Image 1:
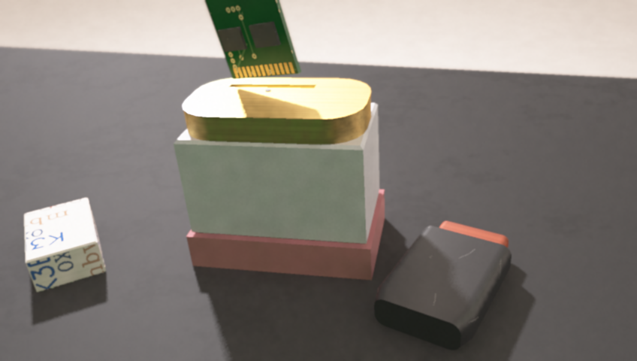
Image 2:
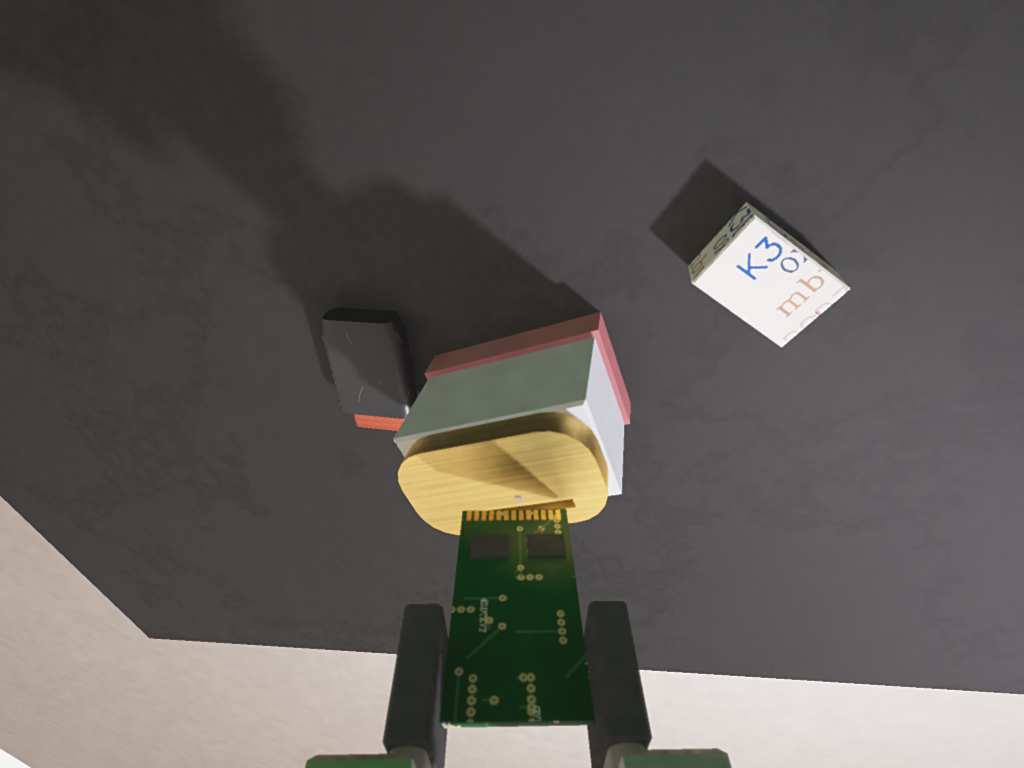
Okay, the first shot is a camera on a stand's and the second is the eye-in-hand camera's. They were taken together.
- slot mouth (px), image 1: [271, 86]
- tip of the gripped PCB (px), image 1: [265, 75]
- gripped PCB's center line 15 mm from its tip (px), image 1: [250, 31]
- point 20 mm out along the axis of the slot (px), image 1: [265, 26]
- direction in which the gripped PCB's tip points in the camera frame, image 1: [0.28, 0.86, 0.43]
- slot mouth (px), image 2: [524, 509]
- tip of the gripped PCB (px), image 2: [514, 511]
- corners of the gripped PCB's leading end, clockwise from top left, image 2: [462, 510], [566, 508], [566, 512], [462, 514]
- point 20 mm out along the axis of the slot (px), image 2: [510, 568]
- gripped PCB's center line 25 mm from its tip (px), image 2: [515, 587]
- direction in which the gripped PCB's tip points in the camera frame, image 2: [-0.01, -0.51, 0.86]
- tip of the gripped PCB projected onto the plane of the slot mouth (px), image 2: [518, 497]
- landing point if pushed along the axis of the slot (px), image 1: [267, 91]
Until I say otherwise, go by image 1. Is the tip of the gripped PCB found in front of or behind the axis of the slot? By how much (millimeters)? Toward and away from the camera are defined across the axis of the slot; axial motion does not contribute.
4.8 mm in front
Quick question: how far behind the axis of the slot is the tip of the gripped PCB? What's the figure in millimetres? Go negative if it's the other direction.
-4.8
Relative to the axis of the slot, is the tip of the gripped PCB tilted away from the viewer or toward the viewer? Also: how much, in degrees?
4 degrees toward
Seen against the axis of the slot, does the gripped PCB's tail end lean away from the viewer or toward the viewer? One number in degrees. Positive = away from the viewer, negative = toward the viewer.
4
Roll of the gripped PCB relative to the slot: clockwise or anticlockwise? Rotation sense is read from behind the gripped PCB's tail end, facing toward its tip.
clockwise
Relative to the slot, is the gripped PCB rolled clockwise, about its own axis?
yes
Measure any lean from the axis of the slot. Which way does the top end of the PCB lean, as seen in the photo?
Left
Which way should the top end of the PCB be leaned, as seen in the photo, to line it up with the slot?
Right
